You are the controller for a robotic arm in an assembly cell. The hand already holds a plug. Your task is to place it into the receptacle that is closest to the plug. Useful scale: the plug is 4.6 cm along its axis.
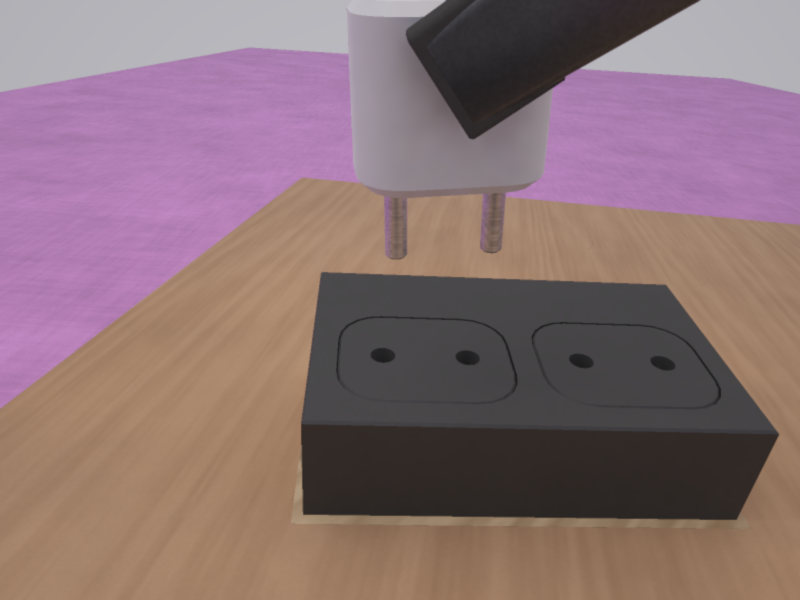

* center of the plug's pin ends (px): (443,252)
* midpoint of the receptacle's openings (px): (425,356)
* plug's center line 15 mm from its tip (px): (446,180)
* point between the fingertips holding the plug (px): (429,63)
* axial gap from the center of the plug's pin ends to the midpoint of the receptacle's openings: 27.2 mm
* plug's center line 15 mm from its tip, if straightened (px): (451,181)
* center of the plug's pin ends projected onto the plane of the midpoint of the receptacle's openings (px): (431,362)
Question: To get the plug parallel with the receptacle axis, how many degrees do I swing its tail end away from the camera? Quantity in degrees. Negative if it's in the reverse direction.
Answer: -2
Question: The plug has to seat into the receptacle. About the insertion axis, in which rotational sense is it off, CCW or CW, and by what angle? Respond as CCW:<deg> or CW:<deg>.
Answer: CCW:6
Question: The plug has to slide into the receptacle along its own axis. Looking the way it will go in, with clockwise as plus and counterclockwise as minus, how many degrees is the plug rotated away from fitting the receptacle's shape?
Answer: -6°
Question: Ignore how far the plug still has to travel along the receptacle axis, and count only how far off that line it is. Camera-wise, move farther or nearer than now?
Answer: Farther
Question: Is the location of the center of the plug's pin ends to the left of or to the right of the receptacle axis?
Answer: right
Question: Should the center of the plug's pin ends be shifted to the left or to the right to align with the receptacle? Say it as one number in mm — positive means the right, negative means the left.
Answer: -1.5
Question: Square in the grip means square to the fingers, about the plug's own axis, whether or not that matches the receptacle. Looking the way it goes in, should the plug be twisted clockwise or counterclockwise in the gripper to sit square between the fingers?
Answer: It should be twisted clockwise in the gripper.
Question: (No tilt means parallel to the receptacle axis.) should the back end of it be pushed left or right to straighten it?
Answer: right
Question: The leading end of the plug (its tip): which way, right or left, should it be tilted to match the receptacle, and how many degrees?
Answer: Left, 4°
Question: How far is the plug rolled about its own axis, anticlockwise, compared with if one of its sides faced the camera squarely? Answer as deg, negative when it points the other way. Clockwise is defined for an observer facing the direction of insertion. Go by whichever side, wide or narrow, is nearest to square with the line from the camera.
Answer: +12
